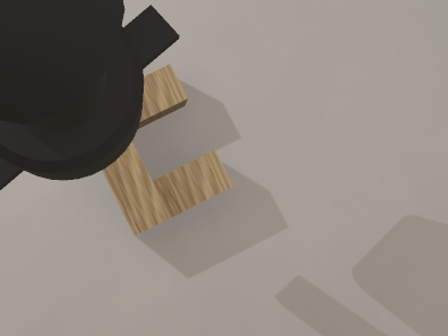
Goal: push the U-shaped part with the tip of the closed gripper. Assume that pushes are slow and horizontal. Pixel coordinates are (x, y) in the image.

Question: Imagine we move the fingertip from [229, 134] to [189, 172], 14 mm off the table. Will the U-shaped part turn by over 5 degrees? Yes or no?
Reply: Yes
